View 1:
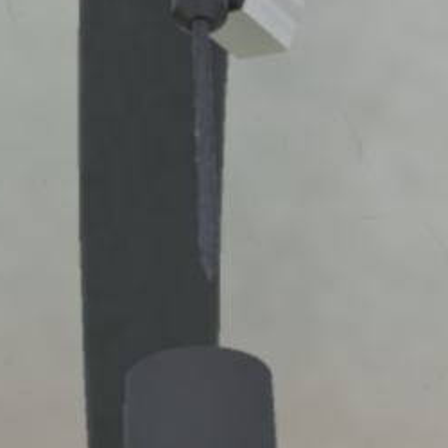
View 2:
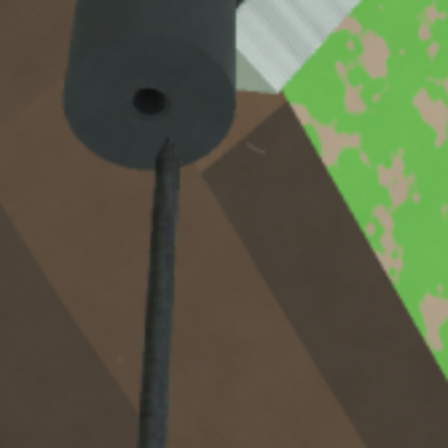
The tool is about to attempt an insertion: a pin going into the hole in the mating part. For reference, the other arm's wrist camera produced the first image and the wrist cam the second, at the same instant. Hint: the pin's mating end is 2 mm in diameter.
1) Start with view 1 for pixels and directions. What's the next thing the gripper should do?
Shift the pin 1.5 mm left and 4.1 mm away from the camera. Then slide it straight in.
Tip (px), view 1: (210, 281)
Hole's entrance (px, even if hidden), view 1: (199, 381)
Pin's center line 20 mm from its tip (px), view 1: (204, 130)
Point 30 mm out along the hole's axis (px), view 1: (192, 149)
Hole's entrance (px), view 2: (149, 104)
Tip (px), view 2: (169, 137)
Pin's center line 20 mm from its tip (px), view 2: (159, 310)
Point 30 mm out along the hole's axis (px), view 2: (131, 353)
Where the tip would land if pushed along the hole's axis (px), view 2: (173, 69)
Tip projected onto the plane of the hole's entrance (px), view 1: (213, 361)
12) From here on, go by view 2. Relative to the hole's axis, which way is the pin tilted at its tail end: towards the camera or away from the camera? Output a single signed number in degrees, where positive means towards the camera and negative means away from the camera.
0
